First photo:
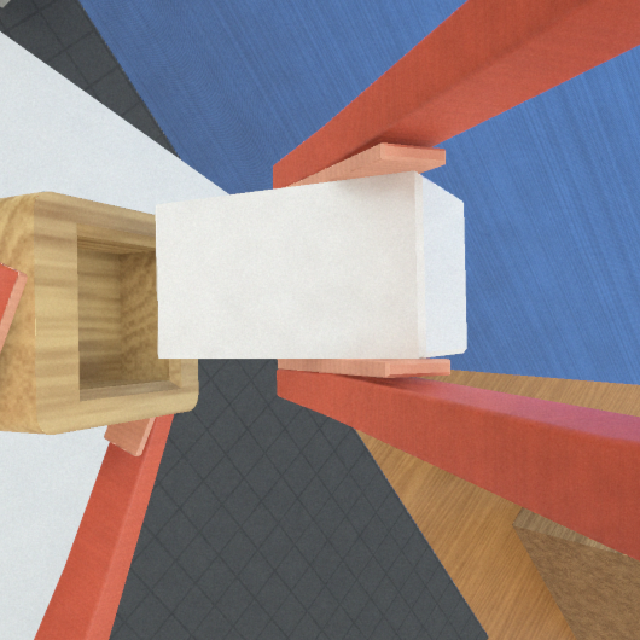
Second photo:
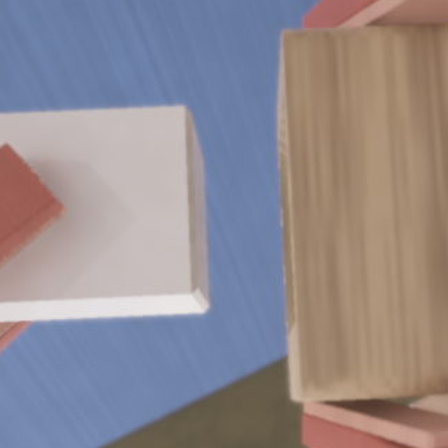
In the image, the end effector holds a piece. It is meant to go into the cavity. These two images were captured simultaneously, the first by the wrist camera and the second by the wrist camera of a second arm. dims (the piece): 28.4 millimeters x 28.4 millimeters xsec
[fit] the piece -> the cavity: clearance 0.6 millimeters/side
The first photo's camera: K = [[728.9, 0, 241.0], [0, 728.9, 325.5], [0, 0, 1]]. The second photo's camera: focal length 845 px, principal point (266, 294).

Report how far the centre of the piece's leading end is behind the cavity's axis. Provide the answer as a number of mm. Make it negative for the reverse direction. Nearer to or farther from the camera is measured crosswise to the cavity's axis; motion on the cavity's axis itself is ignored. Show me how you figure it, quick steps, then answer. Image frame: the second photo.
The second photo: tip at (201, 218), cavity at (285, 224)
The first photo: tip at (196, 285), cavity at (134, 313)
Let g be the gap along the axis, d the offset away from the second photo's camera, and s the offset downward in the second photo
s ≈ -1.6 mm
In the second photo it looks 13.9 mm out along the axis: 1.0 g + 0.04 d = 13.9
In the first photo it looks -5.1 mm across the axis (down is positive): -0.97 d - 0.24 s = -5.1
Solving: g = 13.7 mm, d = 5.7 mm
=> 5.7
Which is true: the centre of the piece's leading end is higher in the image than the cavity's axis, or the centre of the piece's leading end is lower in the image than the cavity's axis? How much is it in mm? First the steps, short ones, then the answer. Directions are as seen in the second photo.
Tip at (201, 218), cavity at (285, 224)
Gap along the axis ≈ 13.7 mm
Pushed straight in, it lands at (284, 214)
Its miss has a component of 10.1 px toward the top of the picture
Scale that way ≈ 6.23 px/mm
Offset = 10.1 / 6.23 = 1.6 mm
=> 1.6 mm higher
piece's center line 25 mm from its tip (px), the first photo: (309, 278)
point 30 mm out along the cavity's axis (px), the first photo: (261, 308)
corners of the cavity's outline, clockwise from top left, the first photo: (84, 234), (174, 249), (176, 380), (86, 390)
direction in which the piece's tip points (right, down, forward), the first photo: [-0.87, 0.02, 0.50]
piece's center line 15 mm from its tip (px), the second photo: (109, 222)
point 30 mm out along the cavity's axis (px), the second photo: (95, 232)
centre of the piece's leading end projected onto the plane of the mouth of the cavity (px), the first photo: (141, 288)
